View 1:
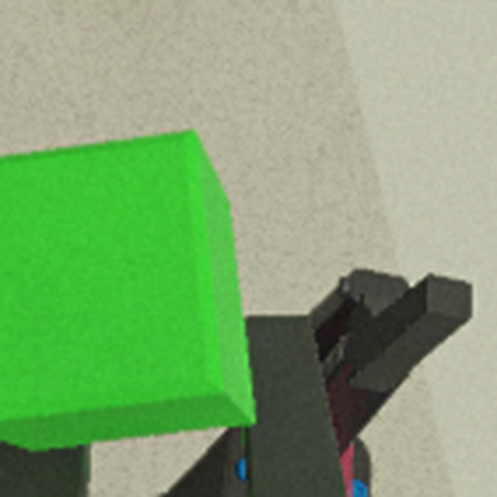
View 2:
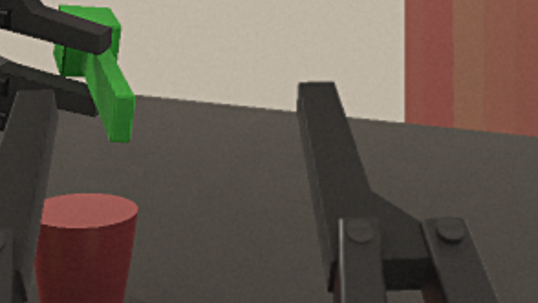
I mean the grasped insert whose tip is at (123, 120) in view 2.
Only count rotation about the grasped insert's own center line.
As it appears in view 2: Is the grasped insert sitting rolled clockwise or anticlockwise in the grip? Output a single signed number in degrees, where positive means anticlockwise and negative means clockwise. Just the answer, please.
-4

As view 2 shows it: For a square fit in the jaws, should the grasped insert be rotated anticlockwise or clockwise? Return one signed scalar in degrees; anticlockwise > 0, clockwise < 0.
4

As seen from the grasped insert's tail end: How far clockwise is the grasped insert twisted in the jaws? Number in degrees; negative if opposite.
-4
